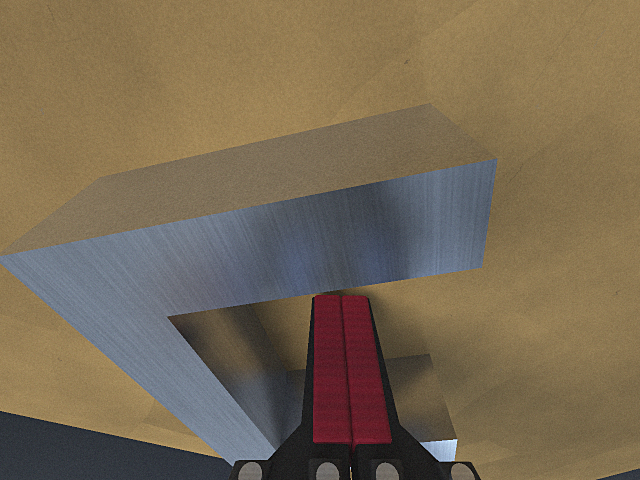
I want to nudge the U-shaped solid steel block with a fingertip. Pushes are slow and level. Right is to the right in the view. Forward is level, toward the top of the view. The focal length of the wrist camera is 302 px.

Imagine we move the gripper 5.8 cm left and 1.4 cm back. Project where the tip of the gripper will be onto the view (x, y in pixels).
(183, 336)

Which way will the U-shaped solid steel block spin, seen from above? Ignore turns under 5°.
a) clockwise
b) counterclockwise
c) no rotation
c
